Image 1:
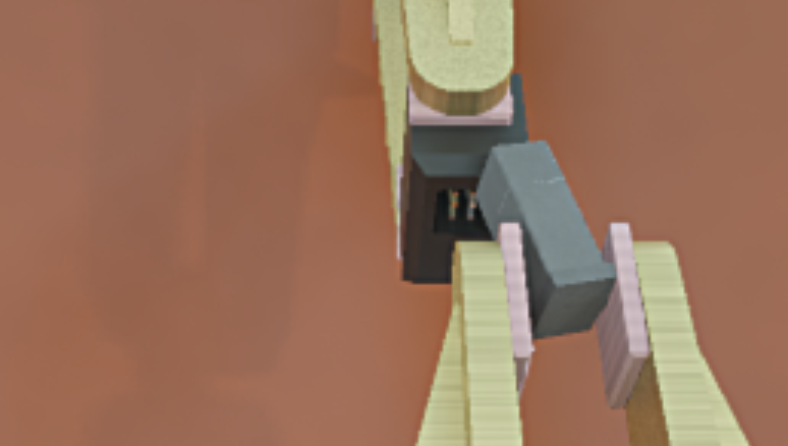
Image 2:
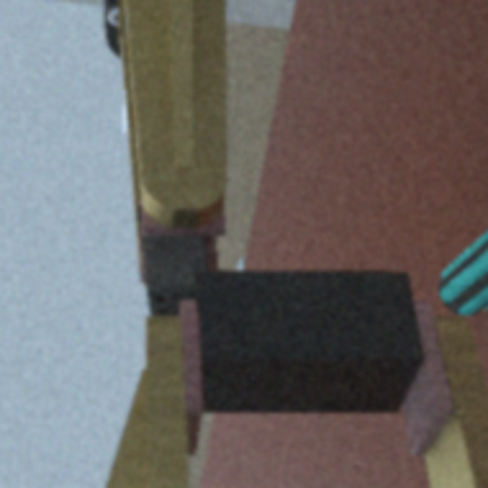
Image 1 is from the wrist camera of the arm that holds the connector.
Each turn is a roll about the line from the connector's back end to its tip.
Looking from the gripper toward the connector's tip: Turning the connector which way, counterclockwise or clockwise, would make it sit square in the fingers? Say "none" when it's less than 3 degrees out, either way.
Counterclockwise
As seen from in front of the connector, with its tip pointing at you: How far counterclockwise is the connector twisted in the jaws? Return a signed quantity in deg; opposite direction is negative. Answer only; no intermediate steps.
8.2
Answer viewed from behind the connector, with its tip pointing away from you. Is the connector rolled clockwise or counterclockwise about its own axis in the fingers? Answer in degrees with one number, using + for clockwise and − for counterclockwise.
8.2
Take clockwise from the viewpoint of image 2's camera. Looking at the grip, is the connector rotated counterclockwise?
Yes
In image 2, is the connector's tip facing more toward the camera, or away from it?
Toward
